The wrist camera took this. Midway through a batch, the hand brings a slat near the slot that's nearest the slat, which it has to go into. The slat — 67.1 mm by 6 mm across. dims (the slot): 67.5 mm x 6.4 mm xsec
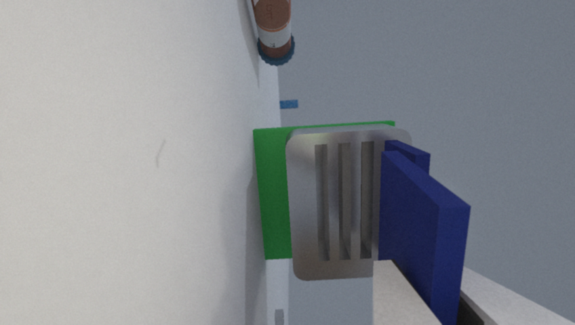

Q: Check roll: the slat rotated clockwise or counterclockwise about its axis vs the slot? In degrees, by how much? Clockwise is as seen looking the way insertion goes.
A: 0°

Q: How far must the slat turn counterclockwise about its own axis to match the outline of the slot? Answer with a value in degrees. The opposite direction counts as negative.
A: 0

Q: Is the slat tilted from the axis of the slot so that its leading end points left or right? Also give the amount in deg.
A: 7° right

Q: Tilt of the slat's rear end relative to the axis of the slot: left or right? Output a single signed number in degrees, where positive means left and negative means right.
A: 7

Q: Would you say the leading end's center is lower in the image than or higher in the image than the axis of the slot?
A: higher

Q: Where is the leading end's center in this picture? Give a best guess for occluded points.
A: [386, 227]

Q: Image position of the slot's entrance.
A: [366, 203]

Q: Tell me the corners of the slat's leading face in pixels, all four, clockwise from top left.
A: [381, 151], [397, 150], [390, 292], [376, 292]

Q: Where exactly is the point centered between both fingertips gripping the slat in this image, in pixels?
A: [406, 271]

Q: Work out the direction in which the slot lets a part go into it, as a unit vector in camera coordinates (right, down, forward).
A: [-0.01, -0.25, 0.97]

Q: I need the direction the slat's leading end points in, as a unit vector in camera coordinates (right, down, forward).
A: [0.11, -0.26, 0.96]

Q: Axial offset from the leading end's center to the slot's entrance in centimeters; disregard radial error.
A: 2.8 cm

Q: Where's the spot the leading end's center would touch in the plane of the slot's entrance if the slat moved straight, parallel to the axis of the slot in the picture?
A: [366, 201]

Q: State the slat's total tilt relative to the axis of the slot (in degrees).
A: 7
